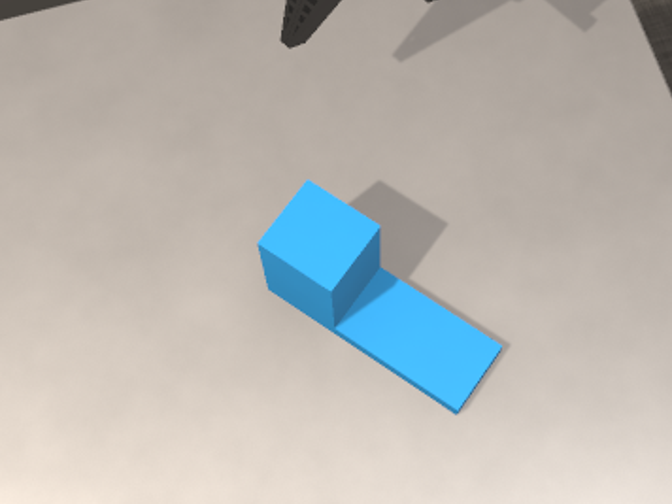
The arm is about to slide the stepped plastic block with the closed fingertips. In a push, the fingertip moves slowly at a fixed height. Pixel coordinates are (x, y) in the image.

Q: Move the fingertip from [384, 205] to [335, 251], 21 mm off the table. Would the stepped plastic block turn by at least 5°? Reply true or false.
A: true
